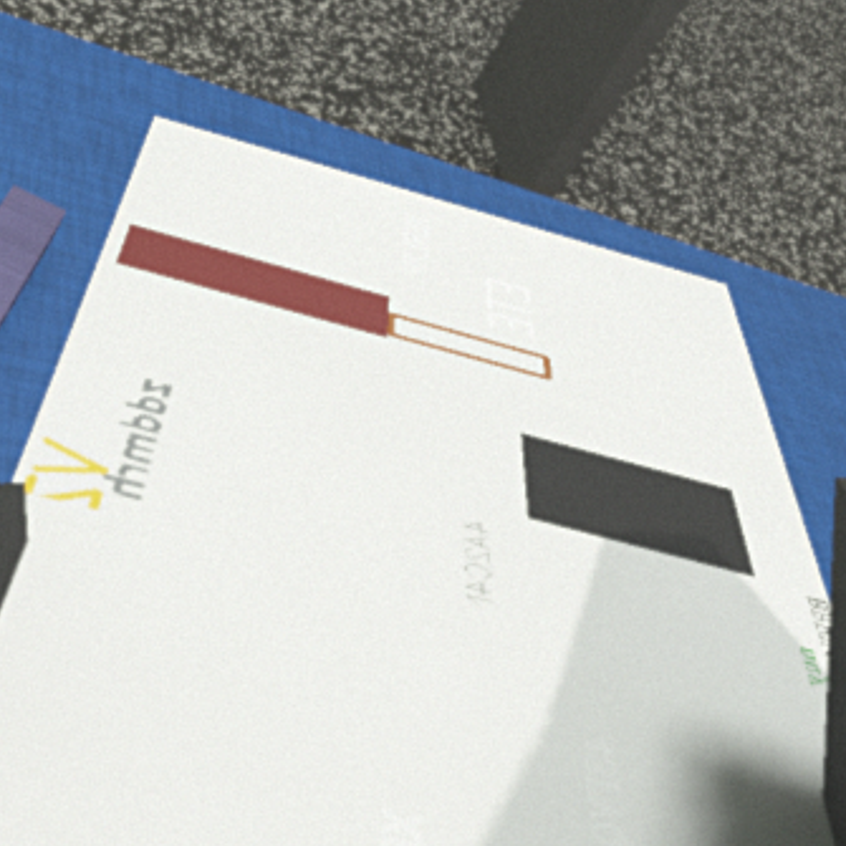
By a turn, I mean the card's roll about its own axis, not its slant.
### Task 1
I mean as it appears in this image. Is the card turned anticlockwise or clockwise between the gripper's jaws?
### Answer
Clockwise
